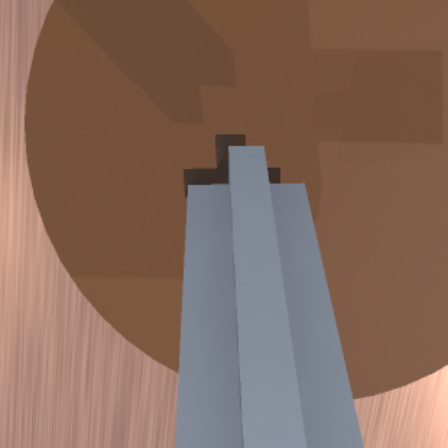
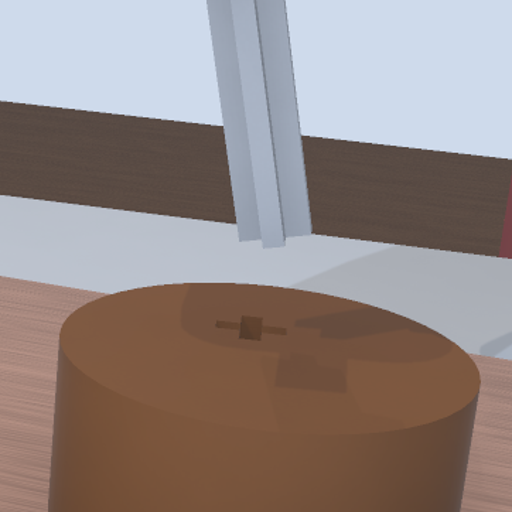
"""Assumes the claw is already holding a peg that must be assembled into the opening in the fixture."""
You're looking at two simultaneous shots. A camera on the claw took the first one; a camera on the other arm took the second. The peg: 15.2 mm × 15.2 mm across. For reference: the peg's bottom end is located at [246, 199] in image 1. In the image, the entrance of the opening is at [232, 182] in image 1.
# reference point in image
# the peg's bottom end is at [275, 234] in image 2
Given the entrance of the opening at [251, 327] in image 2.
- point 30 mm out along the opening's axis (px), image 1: [212, 238]
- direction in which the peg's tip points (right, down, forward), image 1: [-0.11, -0.54, 0.84]
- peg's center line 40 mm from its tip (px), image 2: [252, 50]
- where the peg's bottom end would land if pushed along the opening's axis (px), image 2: [264, 335]
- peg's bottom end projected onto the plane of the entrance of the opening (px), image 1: [256, 163]
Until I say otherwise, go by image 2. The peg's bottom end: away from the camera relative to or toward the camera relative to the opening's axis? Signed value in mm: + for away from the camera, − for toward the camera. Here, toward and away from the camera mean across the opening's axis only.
-3.9
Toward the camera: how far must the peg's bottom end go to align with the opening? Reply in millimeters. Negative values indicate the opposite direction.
-3.9
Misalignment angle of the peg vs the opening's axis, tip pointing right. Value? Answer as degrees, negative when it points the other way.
13
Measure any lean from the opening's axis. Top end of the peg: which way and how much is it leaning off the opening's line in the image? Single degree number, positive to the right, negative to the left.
-13°
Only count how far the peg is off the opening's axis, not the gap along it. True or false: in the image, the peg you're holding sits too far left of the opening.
False
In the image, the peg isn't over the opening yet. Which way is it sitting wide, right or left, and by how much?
Right, 3.1 mm
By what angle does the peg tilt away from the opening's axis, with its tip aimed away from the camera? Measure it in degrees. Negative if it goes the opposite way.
6
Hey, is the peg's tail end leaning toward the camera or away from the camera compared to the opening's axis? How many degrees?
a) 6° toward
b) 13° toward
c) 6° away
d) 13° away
a
